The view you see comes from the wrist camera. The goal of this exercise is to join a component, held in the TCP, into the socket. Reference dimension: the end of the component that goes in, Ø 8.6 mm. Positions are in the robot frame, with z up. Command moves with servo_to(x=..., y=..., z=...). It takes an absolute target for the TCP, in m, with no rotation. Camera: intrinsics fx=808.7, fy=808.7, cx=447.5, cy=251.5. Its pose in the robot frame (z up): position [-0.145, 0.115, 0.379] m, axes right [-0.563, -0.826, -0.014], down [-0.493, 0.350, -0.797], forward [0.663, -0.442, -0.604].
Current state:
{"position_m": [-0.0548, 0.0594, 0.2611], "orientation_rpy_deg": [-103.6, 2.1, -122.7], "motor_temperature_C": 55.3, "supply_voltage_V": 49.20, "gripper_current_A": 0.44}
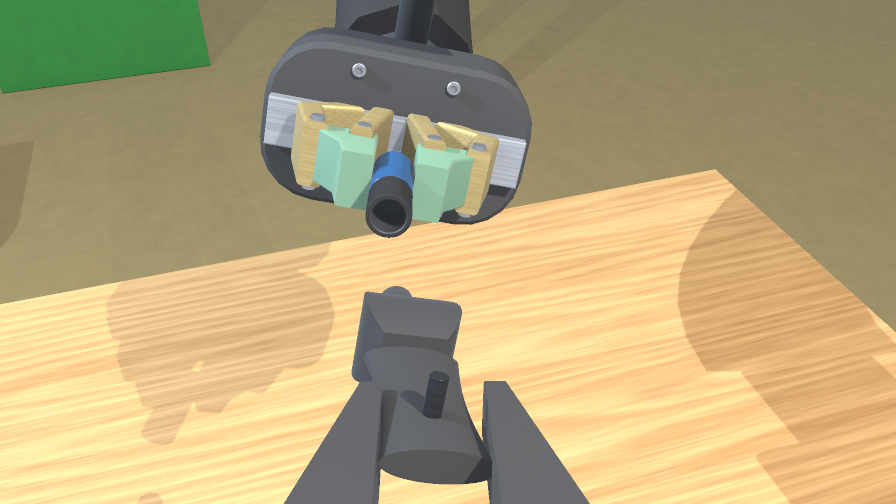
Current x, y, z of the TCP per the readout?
[-0.0548, 0.0594, 0.2611]
